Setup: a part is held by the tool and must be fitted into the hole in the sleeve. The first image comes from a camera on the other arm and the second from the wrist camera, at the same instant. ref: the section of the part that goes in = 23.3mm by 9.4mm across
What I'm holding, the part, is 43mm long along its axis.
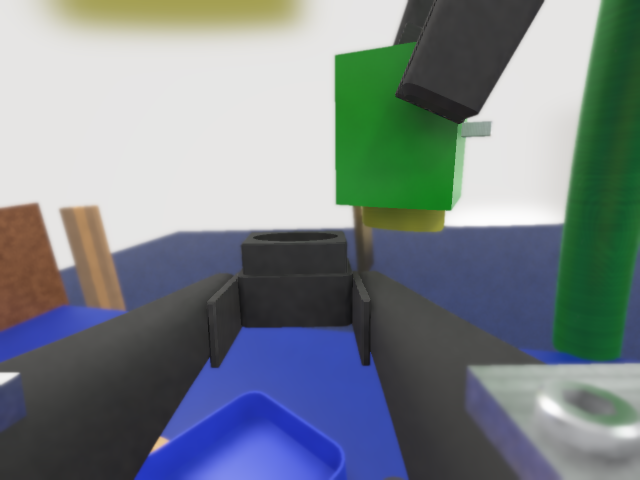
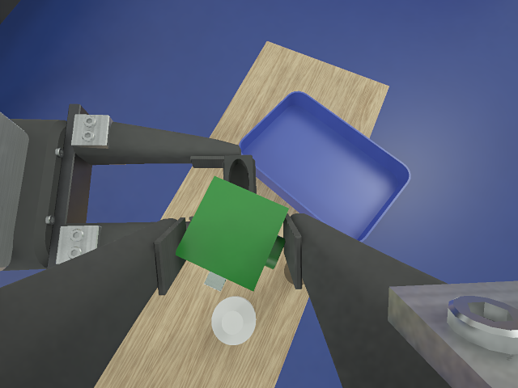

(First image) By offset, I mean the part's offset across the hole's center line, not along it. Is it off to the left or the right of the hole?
right
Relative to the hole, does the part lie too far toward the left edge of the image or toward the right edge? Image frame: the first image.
It lies too far toward the right edge.
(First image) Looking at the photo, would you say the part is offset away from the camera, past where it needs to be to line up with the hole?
Yes
